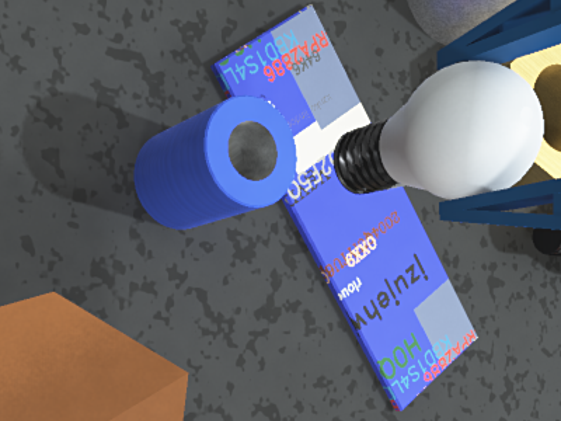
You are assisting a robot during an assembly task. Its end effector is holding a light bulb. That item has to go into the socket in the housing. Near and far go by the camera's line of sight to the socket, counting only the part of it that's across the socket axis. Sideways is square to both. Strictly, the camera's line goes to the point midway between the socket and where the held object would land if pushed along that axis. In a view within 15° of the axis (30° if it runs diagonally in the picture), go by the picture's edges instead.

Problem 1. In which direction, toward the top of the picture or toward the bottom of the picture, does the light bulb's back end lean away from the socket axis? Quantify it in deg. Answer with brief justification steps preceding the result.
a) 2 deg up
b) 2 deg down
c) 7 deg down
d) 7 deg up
Leading end at [356, 162]
30 mm back along its center line: [493, 125]
If it were straight, that would be at [489, 120]
The difference has a component of 6.2 px toward the bottom of the picture
At about 6.66 px/mm, that's 6.2 / 6.66 = 0.9 mm
Its back end leans asin(0.9 / 30) = 2° that way, so its leading end points toward the top of the picture
=> b

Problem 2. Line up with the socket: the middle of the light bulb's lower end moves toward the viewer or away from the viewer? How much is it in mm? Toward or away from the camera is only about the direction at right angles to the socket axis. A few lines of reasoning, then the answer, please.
Leading end at [356, 162], socket at [252, 150]
Gap along the axis ≈ 27.6 mm
Pushed straight in, it lands at [266, 191]
Its miss has a component of 0.4 px away from the viewer
Scale that way ≈ 3.92 px/mm
Offset = 0.4 / 3.92 = 0.1 mm
=> 0.1 mm toward

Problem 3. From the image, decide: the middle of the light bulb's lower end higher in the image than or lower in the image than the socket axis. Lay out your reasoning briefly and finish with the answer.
Leading end at [356, 162], socket at [252, 150]
Gap along the axis ≈ 27.6 mm
Pushed straight in, it lands at [266, 191]
Its miss has a component of 42.7 px toward the bottom of the picture
Scale that way ≈ 4.91 px/mm
Offset = 42.7 / 4.91 = 8.7 mm
=> lower

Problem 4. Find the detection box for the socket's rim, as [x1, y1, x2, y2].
[227, 120, 277, 180]

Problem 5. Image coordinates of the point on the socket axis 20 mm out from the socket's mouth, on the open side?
[314, 126]

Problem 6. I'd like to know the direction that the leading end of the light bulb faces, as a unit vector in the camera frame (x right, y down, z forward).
[-0.50, 0.01, 0.87]

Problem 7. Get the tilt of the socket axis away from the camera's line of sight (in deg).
37

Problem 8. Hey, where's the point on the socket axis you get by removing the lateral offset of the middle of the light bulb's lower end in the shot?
[341, 116]
